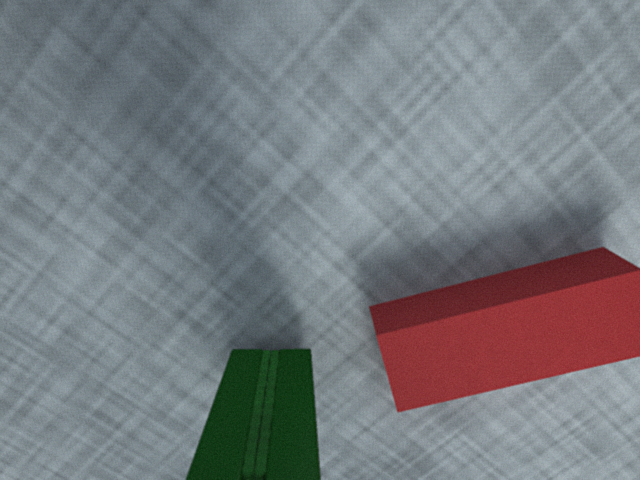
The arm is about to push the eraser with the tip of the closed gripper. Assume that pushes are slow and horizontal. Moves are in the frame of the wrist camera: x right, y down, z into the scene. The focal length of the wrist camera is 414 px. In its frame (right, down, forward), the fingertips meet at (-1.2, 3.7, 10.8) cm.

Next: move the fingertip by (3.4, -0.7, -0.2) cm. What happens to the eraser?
It slides along with almost no turn.
